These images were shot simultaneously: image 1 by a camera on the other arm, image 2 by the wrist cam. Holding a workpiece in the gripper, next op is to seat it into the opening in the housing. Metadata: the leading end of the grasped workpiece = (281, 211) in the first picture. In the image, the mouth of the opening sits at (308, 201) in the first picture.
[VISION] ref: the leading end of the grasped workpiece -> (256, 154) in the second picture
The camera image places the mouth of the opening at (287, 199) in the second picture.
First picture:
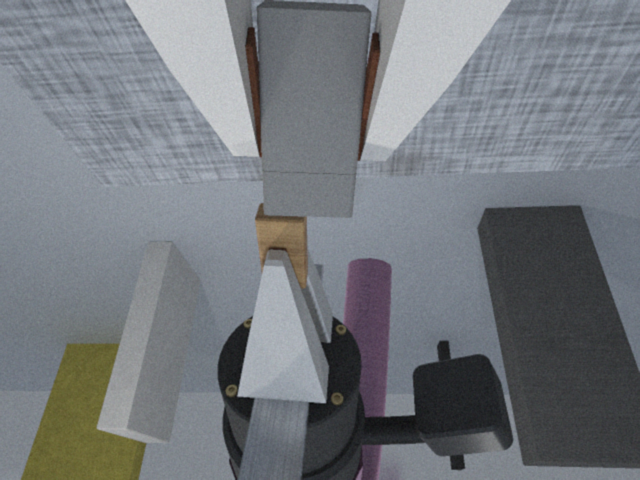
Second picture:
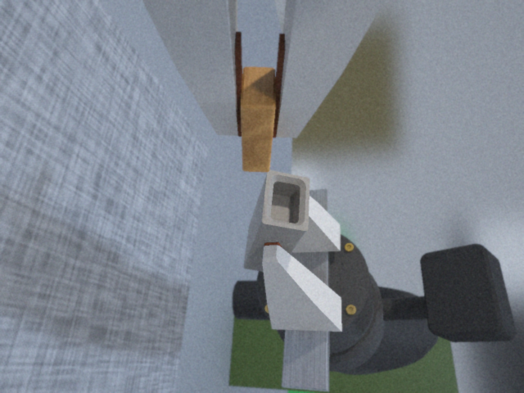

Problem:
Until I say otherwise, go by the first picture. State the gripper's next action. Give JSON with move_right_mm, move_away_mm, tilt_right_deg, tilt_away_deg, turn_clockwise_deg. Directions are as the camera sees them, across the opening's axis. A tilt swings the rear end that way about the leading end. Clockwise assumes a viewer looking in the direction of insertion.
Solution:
{"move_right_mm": 7.9, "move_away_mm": -14.3, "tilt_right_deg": -3, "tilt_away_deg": -8, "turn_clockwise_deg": 5}
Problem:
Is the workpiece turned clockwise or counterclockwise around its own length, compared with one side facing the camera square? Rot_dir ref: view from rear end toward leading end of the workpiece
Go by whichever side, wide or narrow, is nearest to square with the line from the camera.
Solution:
counterclockwise
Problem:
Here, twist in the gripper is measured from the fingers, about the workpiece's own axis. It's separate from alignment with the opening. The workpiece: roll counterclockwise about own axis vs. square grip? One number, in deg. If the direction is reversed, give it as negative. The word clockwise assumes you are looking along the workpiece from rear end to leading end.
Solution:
0
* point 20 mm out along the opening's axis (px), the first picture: (306, 261)
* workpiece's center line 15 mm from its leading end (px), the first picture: (283, 247)
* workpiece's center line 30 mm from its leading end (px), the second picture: (258, 86)
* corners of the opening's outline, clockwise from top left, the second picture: (275, 178), (301, 183), (299, 221), (271, 216)
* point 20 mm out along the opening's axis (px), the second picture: (302, 167)
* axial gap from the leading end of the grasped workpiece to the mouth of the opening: 11.3 mm
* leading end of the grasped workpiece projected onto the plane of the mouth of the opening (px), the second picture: (251, 172)
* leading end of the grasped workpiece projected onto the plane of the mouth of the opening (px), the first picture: (280, 177)
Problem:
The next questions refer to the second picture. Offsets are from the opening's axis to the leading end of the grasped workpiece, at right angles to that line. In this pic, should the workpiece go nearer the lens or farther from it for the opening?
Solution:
Nearer
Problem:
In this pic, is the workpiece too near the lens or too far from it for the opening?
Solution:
Too far
